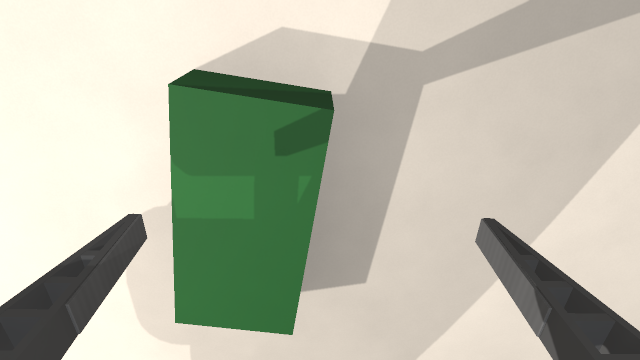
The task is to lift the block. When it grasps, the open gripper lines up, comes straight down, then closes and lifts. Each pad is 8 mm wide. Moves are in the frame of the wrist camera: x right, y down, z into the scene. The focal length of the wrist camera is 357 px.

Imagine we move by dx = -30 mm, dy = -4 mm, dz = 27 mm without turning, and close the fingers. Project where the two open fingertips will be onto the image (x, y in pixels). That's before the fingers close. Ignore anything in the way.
(98, 205) and (364, 209)

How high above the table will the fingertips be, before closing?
29 mm

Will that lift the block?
No.

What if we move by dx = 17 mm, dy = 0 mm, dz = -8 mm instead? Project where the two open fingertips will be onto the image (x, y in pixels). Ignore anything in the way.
(194, 230) and (554, 234)

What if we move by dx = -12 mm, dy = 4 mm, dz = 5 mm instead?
(111, 237) and (431, 241)

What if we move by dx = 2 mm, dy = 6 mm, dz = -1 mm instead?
(150, 248) and (486, 252)

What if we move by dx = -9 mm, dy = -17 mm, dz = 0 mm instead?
(113, 168) and (447, 173)

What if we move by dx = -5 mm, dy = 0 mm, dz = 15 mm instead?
(150, 220) and (441, 223)

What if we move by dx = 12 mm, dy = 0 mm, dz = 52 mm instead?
(231, 210) and (453, 213)
